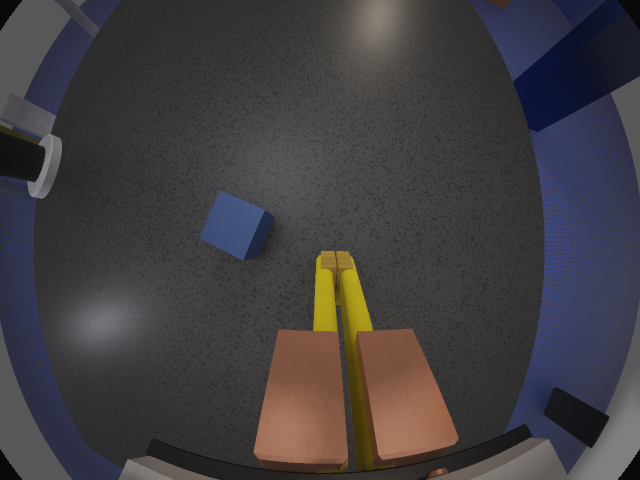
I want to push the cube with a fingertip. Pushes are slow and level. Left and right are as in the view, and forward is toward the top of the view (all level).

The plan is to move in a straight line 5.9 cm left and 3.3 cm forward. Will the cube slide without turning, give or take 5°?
No.
